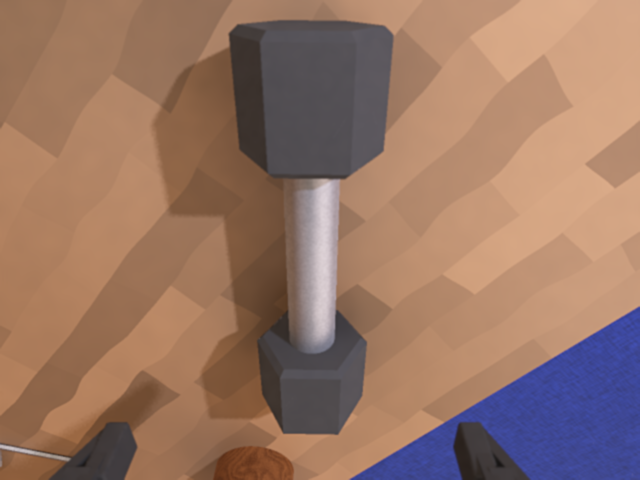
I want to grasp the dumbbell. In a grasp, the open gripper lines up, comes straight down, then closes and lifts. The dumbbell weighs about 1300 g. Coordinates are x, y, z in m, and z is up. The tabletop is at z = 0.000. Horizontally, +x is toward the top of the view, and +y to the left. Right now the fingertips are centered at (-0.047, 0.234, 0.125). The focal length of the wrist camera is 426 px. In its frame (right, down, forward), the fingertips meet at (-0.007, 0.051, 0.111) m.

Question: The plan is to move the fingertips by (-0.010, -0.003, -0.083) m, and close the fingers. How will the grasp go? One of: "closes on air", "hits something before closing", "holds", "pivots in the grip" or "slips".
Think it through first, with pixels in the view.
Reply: Open fingertips: (217, 279) and (408, 277)
Their height above the table: 0.042 m
Way in: clear.
Between the pads: nothing. They close 0.004 m short of it.
Answer: closes on air

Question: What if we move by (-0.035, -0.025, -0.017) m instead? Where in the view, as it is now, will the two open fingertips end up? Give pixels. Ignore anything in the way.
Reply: (250, 455) and (500, 455)

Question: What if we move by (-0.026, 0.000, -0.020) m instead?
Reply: (174, 430) and (426, 429)

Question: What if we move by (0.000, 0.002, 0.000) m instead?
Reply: (125, 434) and (446, 434)

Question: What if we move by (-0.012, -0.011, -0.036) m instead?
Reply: (212, 361) and (453, 360)
